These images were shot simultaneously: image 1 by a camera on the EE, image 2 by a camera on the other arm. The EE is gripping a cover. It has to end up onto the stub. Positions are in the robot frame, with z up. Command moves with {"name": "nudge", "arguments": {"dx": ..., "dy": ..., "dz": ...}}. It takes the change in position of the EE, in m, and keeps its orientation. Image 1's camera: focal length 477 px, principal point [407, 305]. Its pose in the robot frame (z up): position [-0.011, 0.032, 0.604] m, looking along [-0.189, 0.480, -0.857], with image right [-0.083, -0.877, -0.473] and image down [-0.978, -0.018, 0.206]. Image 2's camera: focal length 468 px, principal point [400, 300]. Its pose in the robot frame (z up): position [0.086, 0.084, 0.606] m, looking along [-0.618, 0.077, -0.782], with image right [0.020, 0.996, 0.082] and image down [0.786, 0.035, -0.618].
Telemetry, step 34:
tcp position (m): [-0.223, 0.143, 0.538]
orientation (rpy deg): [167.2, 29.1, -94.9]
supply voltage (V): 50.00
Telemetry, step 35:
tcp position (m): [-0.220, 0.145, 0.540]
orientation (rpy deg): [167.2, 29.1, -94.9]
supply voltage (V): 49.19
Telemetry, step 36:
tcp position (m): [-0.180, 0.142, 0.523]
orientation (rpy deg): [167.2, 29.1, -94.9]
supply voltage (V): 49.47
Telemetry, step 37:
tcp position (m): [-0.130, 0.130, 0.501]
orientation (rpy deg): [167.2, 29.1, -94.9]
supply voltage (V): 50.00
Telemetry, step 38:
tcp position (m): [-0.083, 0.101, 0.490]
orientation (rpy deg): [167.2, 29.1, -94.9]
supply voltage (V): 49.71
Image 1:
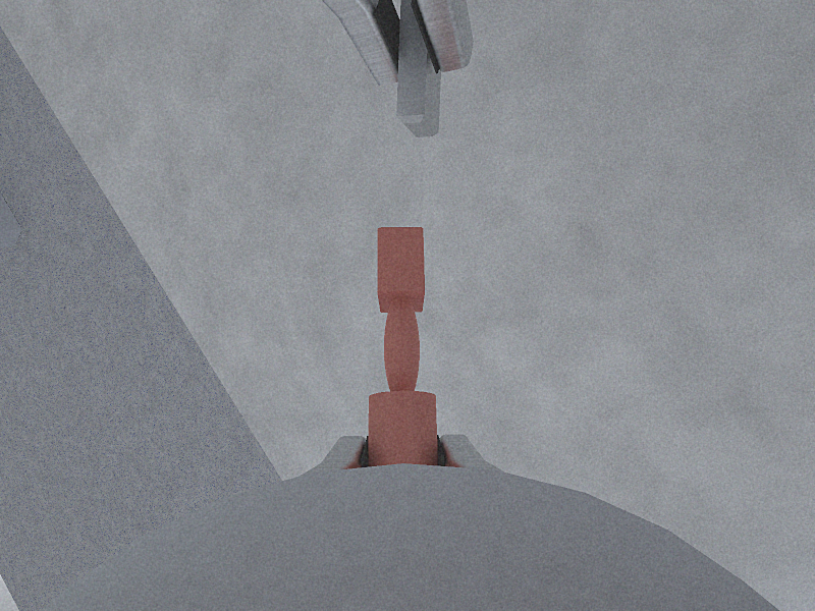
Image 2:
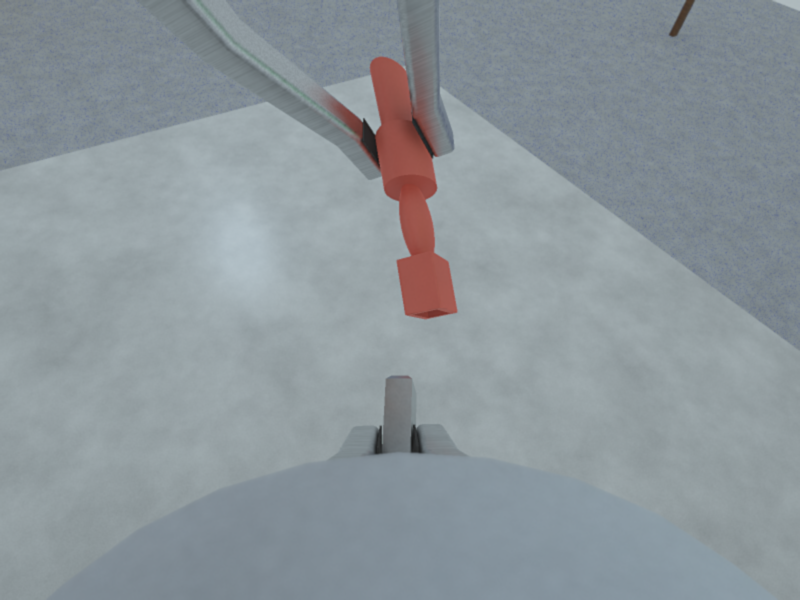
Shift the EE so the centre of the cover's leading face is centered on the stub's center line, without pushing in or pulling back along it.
{"name": "nudge", "arguments": {"dx": 0.002, "dy": -0.012, "dz": 0.012}}

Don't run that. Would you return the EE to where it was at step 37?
{"name": "nudge", "arguments": {"dx": -0.047, "dy": 0.029, "dz": 0.011}}

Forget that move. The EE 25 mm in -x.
{"name": "nudge", "arguments": {"dx": -0.025, "dy": 0.000, "dz": 0.000}}
